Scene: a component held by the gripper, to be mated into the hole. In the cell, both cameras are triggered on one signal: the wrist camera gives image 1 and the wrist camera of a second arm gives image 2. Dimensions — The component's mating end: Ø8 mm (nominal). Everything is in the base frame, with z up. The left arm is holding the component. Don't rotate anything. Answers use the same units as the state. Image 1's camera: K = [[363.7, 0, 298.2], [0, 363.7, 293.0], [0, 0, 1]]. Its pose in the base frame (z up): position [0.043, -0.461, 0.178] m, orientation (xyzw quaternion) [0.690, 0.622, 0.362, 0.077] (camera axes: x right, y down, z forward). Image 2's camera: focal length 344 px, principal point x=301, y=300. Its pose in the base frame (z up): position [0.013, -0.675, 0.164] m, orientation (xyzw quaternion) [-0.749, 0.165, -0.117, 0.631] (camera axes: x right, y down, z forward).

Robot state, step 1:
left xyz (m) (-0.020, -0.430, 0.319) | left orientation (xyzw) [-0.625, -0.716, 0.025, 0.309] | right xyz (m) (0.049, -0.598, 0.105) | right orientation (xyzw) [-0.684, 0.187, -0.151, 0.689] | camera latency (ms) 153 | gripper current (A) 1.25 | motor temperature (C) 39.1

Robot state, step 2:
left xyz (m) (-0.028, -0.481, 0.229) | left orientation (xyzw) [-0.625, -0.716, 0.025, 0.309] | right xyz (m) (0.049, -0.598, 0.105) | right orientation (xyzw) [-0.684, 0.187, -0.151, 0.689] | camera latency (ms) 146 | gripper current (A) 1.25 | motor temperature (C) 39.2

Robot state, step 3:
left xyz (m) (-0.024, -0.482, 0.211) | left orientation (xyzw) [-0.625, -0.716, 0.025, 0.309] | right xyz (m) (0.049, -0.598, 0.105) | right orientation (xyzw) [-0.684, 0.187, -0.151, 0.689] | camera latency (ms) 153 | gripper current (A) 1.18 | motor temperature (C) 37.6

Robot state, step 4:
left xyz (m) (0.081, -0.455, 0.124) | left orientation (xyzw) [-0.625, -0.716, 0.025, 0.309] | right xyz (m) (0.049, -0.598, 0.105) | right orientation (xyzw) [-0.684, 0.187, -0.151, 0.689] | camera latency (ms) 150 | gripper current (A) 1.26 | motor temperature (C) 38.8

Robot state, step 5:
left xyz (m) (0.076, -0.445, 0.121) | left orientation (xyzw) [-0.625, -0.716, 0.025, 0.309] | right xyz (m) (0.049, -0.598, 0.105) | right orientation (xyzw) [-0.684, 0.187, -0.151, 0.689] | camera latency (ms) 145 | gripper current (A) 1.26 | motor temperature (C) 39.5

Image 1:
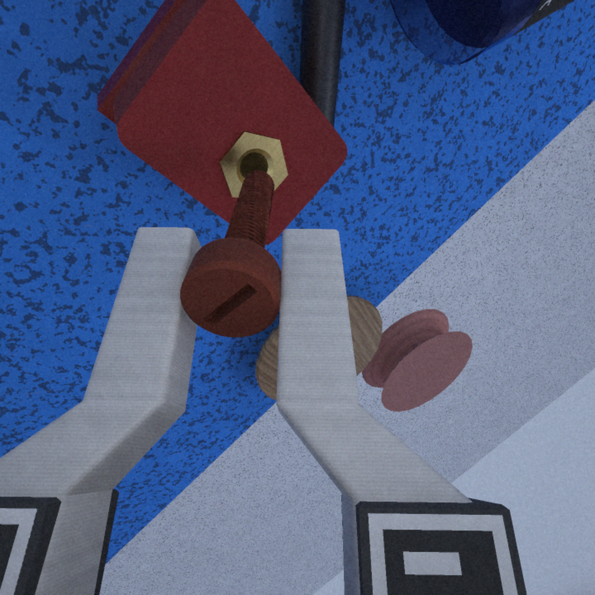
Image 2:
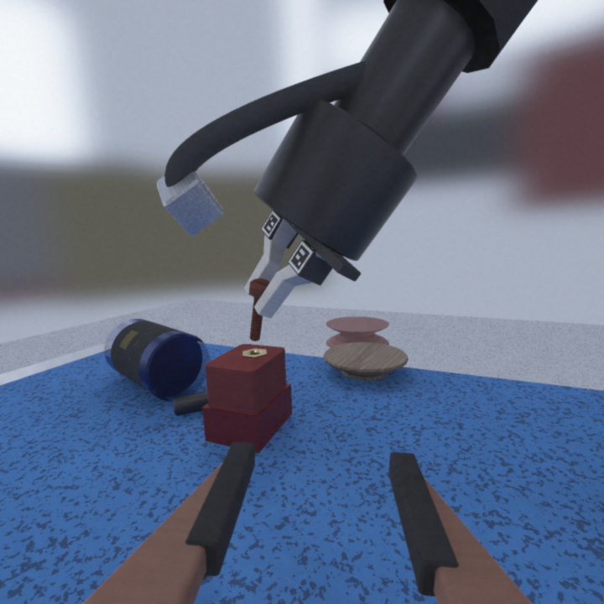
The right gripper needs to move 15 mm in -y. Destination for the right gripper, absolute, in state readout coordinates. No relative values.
(0.049, -0.613, 0.105)
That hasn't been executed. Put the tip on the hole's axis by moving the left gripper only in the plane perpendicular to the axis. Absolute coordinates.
(0.076, -0.442, 0.121)
